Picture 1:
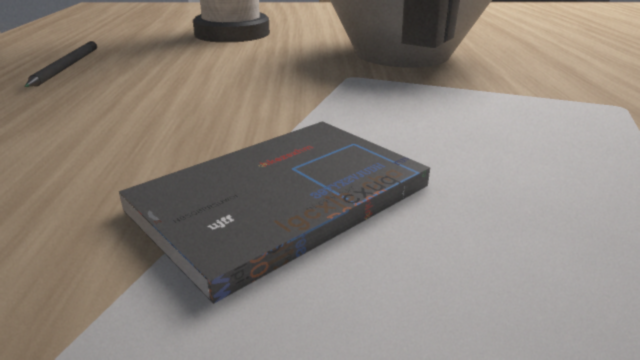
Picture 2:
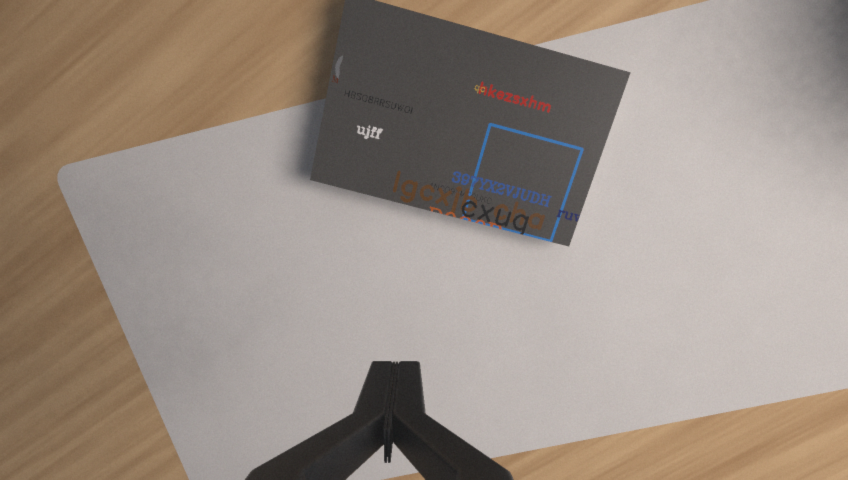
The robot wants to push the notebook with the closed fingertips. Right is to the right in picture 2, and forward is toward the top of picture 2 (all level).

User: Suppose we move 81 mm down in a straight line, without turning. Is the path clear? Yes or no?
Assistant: Yes
